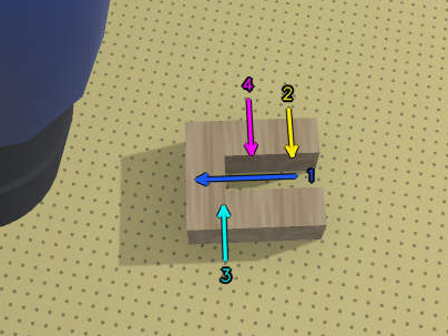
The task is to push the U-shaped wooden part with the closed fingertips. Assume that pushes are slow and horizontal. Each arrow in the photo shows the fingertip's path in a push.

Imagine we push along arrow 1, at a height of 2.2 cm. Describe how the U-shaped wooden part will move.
It slides along with almost no turn.
